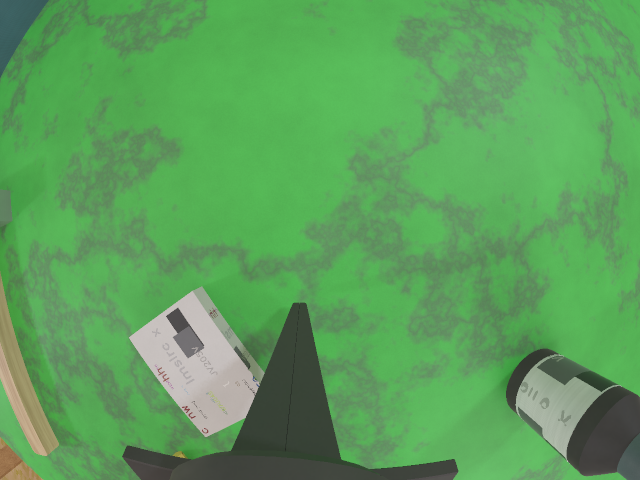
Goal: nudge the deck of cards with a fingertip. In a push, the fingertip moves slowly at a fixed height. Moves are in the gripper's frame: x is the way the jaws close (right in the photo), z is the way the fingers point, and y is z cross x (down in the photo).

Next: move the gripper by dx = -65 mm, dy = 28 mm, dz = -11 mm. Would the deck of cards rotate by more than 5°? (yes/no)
yes
